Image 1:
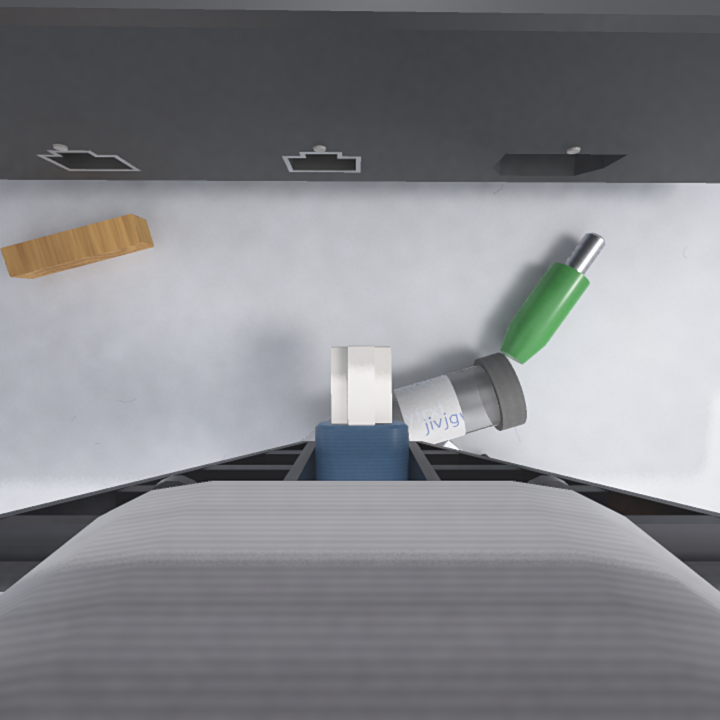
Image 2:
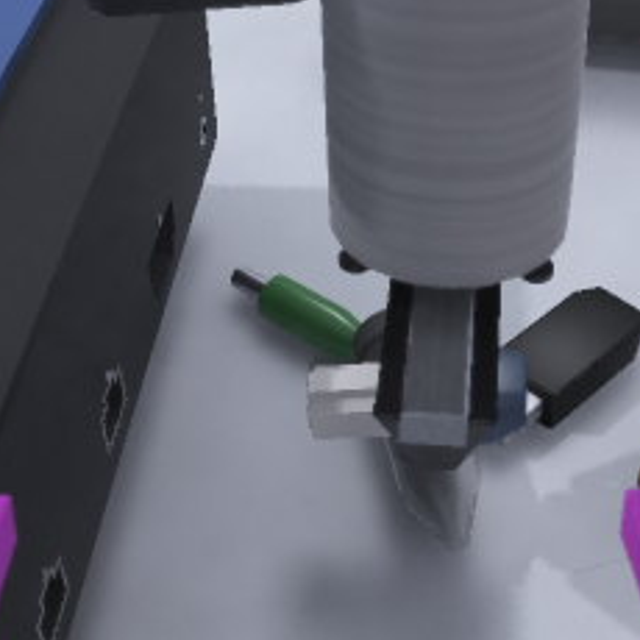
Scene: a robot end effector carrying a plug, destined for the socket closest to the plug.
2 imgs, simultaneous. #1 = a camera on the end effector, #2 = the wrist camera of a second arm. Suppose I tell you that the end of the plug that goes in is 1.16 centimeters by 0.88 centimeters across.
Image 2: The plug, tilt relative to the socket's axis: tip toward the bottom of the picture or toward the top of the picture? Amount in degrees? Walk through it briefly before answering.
Tip at [313, 403]
30 mm back along its center line: [482, 393]
If it were straight, that would be at [483, 413]
The difference has a component of 19.9 px toward the top of the picture
At about 5.74 px/mm, that's 19.9 / 5.74 = 3.5 mm
Its rear end leans asin(3.5 / 30) = 7° that way, so its tip points toward the bottom of the picture
Answer: 7° down
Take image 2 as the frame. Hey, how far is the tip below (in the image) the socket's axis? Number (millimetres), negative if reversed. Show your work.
Tip at [313, 403], socket at [113, 410]
Gap along the axis ≈ 34.6 mm
Pushed straight in, it lands at [124, 389]
Its miss has a component of 20.9 px toward the top of the picture
Scale that way ≈ 5.59 px/mm
Offset = 20.9 / 5.59 = 3.7 mm
Answer: -3.7
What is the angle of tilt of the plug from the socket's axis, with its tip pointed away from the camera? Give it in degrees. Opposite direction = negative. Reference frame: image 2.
7
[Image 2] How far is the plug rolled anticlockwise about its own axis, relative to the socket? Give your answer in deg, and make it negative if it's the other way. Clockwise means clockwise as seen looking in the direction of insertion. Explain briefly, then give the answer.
Across its tip, its midline runs from [310, 427] to [317, 379]
Matched to the socket, that would run from [309, 427] to [317, 379]
So it's rolled about 1° anticlockwise
Answer: 1
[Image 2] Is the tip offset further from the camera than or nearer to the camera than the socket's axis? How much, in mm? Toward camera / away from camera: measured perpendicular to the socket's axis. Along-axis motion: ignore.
6.4 mm further
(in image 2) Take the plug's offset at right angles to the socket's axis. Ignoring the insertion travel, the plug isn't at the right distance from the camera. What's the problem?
It's too far from the camera.
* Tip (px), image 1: [361, 347]
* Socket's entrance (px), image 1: [323, 164]
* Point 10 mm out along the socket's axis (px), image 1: [323, 219]
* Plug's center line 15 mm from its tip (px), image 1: [361, 422]
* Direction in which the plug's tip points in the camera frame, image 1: [-0.01, -1.00, 0.06]
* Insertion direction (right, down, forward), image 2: [-0.99, -0.05, 0.14]
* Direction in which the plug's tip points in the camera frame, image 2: [-0.97, 0.07, 0.24]
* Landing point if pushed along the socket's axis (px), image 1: [361, 168]
